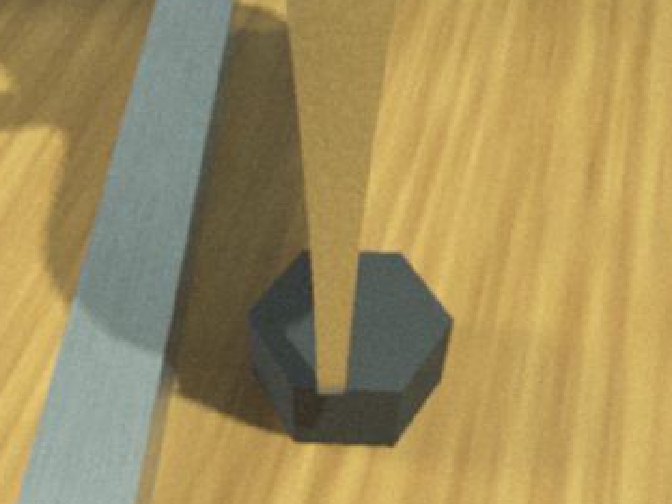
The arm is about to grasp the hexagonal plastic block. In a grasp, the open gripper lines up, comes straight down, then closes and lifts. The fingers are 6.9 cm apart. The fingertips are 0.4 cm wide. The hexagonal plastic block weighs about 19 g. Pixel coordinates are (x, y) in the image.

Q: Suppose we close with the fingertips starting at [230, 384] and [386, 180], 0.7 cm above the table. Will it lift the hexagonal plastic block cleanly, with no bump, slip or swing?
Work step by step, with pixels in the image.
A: Way in: clear.
The fingers overlap it by 1.3 cm from their tips.
They only catch its edge, so the first finger pushes it aside.
Answer: No.
